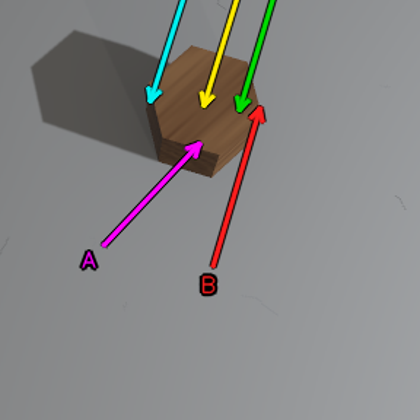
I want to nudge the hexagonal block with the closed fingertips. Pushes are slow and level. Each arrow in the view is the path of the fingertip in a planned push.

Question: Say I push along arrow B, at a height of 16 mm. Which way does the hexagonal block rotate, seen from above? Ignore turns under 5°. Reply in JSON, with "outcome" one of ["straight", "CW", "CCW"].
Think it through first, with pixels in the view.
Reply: The push goes from (213, 266) to (260, 108).
In the view, it goes mostly up.
The center of mass is at (201, 113).
The push's line passes right of the center of mass.
Pushing up, right of the center of mass, turns it counterclockwise.
Answer: {"outcome": "CCW"}
